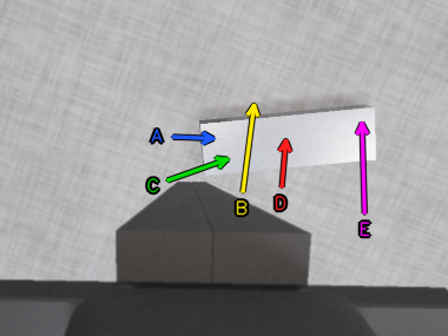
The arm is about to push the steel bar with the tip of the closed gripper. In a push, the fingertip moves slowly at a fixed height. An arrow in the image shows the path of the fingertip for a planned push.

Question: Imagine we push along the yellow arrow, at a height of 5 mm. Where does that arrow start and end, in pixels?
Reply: From [243, 191] to [254, 105]

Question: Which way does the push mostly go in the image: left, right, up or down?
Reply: up

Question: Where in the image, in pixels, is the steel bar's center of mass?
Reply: [285, 139]

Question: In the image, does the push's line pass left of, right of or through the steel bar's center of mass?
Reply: Left of it

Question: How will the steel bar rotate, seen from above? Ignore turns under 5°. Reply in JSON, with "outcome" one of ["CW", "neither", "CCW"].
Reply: {"outcome": "CW"}
